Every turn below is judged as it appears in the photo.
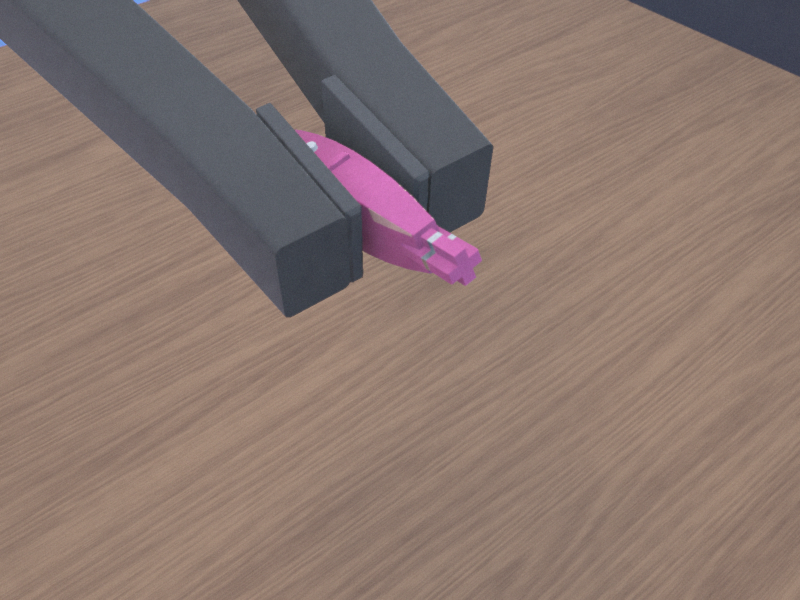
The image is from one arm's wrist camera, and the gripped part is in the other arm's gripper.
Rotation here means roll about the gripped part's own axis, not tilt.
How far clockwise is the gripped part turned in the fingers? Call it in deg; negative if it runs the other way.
-10

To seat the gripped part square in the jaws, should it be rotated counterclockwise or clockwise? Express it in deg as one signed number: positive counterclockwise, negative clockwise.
-10
